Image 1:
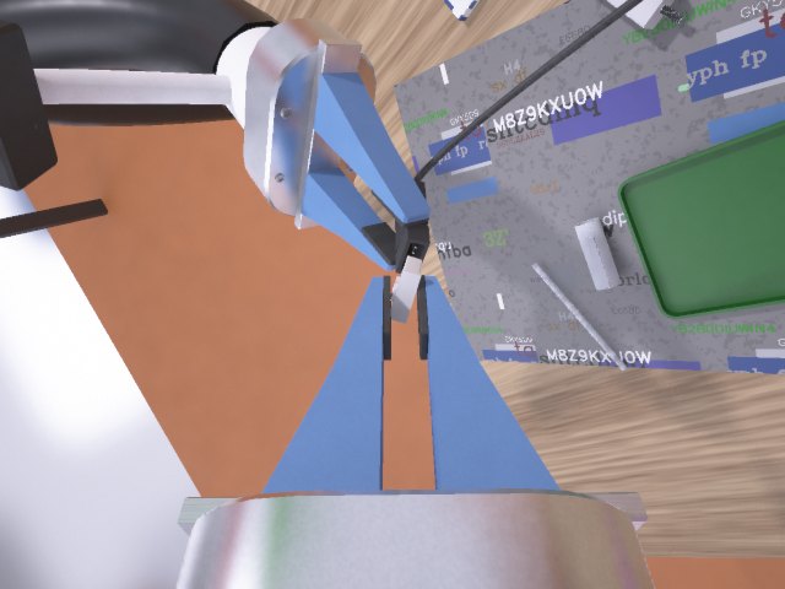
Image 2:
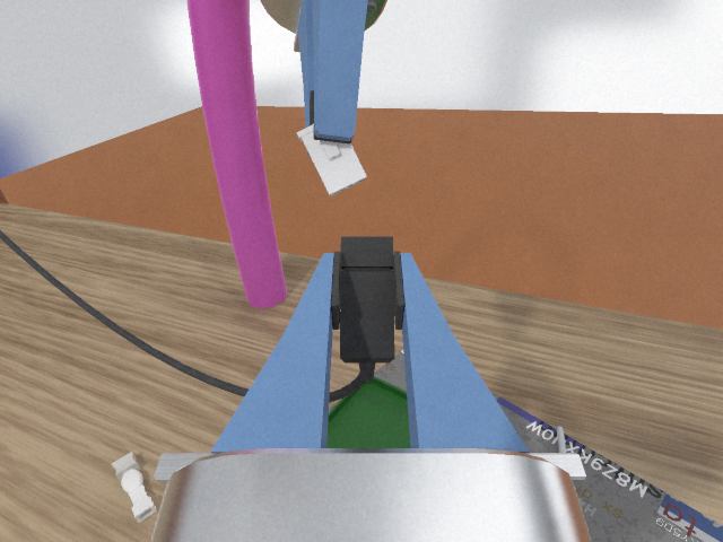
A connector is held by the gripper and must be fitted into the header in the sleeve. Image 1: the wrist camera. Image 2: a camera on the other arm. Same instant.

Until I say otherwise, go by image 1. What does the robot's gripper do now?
Swing the connector's rear end 4.0 deg right and 28.9 deg farther from the camera, pivoting on its leading end. Shift the connector 1.6 mm right and 7.6 mm farther from the camera. Then slide it straight in.

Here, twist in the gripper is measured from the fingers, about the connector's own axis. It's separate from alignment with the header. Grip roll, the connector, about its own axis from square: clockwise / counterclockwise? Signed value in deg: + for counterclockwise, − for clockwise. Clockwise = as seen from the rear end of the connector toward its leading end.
-17.1

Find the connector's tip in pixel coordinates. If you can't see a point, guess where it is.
(409, 277)

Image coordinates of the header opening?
(412, 258)

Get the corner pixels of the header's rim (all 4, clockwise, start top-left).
(410, 242), (425, 245), (414, 273), (400, 270)

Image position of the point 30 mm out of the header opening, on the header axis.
(415, 314)

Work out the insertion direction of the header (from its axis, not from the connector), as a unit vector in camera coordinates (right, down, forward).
[0.00, -0.72, 0.70]

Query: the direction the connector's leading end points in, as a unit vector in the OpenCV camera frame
[0.10, -0.29, 0.95]

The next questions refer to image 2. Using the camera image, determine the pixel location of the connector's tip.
(348, 187)

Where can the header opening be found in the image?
(366, 239)

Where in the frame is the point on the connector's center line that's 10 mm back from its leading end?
(336, 162)

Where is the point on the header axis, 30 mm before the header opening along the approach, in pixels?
(366, 161)

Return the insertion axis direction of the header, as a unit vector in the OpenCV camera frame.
[0.00, 0.99, -0.17]

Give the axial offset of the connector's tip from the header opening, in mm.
18.5

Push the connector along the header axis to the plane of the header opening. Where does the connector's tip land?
(348, 236)

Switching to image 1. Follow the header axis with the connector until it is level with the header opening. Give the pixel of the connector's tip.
(407, 243)

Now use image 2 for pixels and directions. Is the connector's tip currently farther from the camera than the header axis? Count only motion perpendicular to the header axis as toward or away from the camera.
No

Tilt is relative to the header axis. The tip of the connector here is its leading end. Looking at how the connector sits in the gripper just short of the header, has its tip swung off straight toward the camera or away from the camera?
Its tip has swung 13.5° away from the camera.

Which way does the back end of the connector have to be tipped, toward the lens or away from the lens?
Away from the lens
